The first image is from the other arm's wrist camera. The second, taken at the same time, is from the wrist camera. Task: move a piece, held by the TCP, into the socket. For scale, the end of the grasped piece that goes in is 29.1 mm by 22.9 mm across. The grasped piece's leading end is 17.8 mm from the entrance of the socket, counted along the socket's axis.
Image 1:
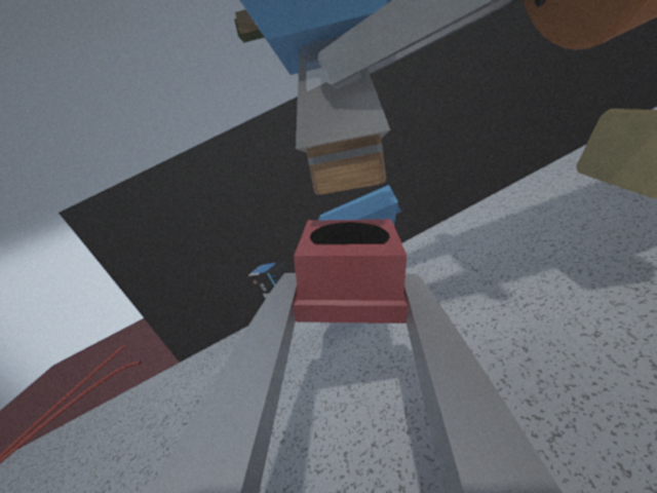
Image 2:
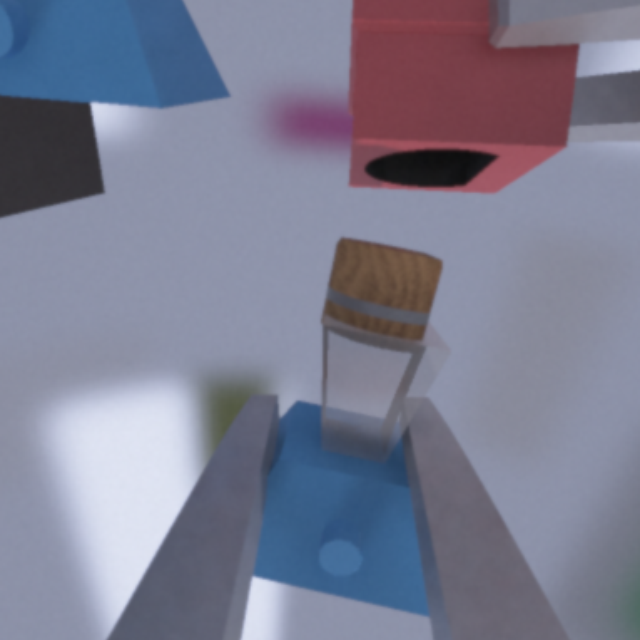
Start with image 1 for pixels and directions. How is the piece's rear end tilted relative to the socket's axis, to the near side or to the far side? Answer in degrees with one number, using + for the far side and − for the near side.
8.2
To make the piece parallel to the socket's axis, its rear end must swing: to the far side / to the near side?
Near side
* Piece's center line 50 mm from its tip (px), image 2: (352, 439)
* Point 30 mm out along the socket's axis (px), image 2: (423, 303)
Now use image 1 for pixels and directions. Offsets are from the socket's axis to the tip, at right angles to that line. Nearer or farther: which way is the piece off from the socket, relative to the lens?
Farther
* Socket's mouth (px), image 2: (435, 171)
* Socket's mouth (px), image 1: (349, 234)
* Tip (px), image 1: (350, 187)
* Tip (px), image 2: (399, 249)
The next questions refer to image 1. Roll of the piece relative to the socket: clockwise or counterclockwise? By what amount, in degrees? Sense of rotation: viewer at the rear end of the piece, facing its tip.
0.0°
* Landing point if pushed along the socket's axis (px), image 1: (350, 229)
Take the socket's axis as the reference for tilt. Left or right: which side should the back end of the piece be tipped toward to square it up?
Right
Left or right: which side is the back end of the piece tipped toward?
Left
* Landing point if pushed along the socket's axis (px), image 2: (406, 169)
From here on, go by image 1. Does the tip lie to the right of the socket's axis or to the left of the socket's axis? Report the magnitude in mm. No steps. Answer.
Right, 0.4 mm
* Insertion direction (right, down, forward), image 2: [0.06, -0.99, -0.13]
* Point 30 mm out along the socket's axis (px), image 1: (348, 158)
